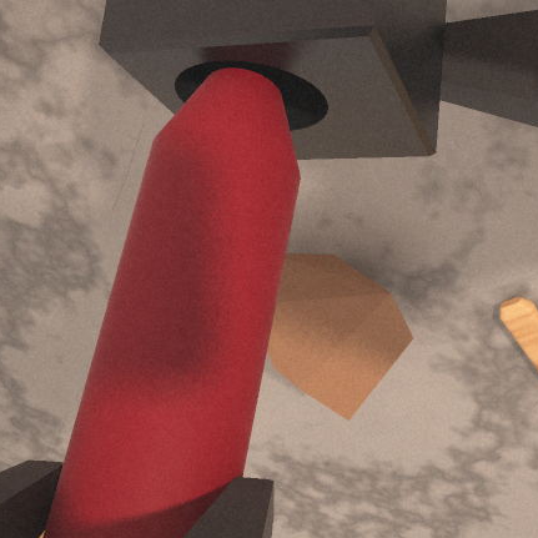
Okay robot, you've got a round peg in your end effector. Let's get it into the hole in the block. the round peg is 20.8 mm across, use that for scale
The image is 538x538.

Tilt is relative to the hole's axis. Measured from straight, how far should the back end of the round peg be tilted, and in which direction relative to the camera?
8°, away from the camera
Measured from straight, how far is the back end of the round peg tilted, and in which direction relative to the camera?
8°, toward the camera
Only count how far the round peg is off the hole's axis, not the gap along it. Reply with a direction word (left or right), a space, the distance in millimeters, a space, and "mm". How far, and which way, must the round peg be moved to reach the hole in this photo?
right 1.3 mm
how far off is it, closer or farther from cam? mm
closer, 4.2 mm
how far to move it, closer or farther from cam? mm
farther, 4.2 mm
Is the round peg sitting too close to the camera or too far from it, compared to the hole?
Too close
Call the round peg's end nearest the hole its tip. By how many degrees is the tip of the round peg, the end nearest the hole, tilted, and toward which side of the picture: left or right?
5° to the right
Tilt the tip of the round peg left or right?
Left
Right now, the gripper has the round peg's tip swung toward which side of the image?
Right
